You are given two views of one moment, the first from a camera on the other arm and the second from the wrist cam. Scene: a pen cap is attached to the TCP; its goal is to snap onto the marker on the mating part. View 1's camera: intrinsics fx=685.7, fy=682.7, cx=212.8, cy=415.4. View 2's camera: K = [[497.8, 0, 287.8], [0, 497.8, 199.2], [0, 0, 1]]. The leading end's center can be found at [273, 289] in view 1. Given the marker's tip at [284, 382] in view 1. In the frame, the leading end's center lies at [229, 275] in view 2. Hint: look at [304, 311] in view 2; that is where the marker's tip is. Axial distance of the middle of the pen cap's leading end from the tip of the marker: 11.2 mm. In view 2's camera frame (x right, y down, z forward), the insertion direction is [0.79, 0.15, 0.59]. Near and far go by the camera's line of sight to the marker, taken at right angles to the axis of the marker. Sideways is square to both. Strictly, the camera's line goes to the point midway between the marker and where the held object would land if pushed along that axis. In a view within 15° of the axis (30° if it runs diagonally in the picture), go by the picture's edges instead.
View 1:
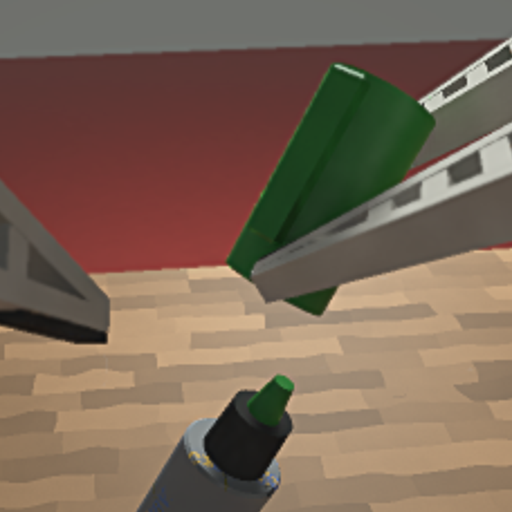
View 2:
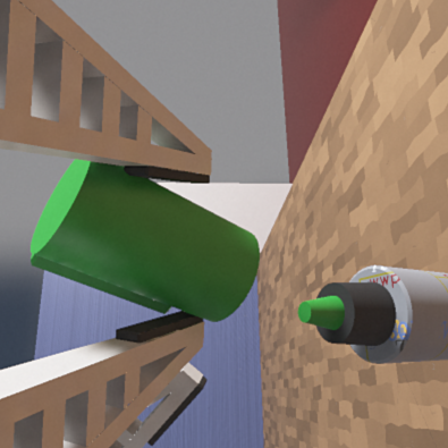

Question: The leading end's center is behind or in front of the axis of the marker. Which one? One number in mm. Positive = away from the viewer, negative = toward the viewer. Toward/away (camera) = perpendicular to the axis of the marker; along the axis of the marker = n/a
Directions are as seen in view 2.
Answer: 8.6
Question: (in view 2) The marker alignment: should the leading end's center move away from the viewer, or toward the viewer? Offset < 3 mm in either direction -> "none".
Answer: toward
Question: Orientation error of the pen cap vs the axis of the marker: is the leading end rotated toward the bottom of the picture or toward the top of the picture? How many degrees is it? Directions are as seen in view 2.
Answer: down, 17.1°
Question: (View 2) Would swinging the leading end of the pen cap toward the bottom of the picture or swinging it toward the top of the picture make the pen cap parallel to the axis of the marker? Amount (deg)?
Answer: up, 17.1°
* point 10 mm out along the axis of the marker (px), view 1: [316, 336]
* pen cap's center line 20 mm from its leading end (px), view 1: [338, 174]
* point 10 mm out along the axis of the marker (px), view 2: [259, 310]
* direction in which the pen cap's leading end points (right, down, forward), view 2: [0.73, 0.44, 0.53]
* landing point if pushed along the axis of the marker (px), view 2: [278, 279]
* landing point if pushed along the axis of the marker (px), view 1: [240, 342]
